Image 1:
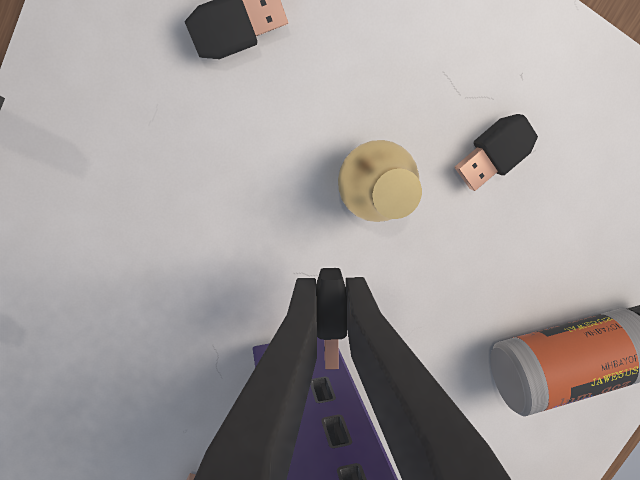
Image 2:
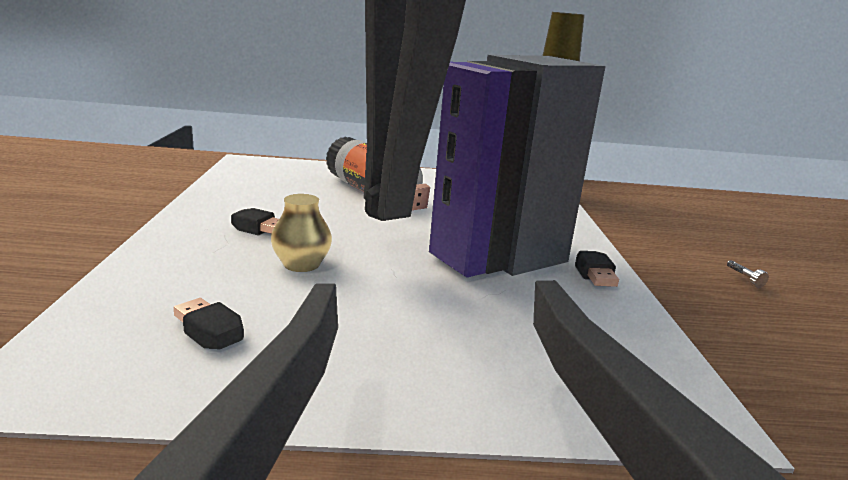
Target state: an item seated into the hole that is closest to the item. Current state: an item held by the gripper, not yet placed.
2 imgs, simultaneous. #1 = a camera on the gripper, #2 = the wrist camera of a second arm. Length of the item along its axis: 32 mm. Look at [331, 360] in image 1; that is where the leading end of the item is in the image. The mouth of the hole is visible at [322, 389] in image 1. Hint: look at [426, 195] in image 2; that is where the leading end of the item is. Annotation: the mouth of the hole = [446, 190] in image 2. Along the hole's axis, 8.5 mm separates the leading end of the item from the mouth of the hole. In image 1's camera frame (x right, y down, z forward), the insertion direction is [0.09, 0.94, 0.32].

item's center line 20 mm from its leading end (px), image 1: [331, 306]
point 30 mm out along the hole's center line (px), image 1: [314, 310]
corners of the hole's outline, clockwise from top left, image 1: [311, 380], [325, 377], [333, 398], [318, 401]
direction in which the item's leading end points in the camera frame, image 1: [0.01, 0.96, 0.28]
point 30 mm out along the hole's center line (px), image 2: [395, 197]
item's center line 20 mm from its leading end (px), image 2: [390, 200]
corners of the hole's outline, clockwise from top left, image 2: [445, 176], [451, 179], [448, 204], [442, 201]
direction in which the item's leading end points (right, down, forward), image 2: [0.87, -0.15, 0.46]
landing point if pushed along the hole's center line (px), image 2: [440, 193]
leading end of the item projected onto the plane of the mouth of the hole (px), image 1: [333, 381]

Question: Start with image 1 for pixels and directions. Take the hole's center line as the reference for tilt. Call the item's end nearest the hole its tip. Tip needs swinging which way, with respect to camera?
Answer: Away from the camera.

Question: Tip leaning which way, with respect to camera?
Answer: Toward the camera.

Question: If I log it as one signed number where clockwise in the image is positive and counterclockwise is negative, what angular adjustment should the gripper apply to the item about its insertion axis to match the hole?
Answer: -10°

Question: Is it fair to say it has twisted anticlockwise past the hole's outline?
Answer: No

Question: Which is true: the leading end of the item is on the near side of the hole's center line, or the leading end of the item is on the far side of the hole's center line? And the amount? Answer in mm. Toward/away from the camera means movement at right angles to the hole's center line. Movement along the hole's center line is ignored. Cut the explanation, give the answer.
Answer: far side, 3.8 mm

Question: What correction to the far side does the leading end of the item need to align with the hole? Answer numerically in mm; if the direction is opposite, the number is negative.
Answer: -3.8
